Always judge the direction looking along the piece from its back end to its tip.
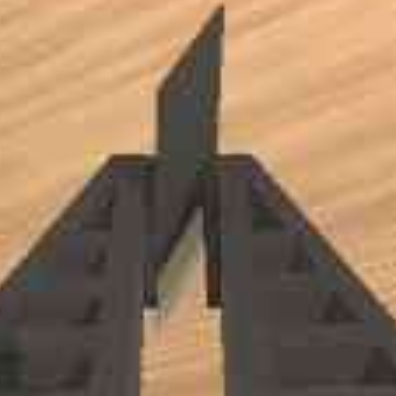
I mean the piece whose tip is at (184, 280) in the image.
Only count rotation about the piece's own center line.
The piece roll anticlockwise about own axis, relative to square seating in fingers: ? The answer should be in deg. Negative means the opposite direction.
-25
